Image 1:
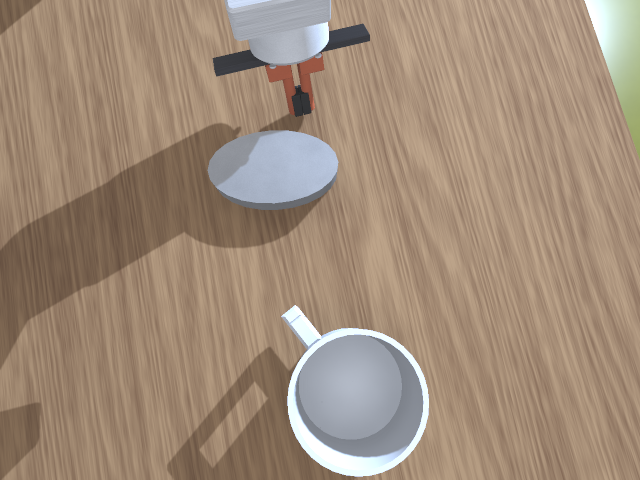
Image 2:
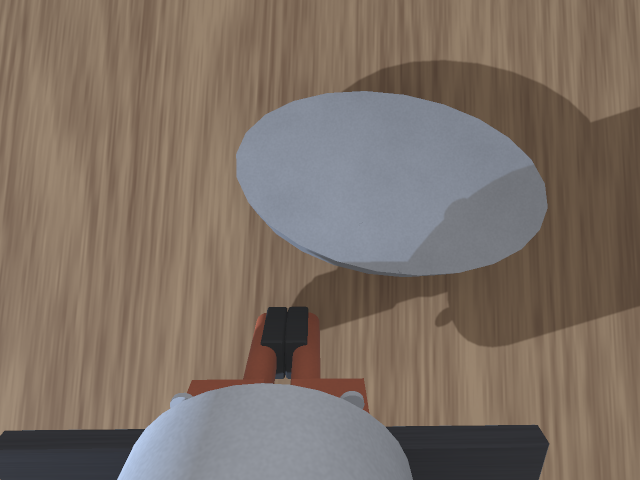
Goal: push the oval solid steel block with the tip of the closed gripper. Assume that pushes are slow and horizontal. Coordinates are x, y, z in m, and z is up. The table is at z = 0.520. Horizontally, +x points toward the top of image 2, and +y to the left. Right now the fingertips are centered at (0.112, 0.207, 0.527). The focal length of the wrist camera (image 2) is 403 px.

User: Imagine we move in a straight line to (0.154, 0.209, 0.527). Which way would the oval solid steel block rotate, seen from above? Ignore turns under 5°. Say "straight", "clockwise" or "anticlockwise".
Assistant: clockwise

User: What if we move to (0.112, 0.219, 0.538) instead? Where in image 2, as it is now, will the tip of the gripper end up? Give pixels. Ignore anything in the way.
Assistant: (252, 327)
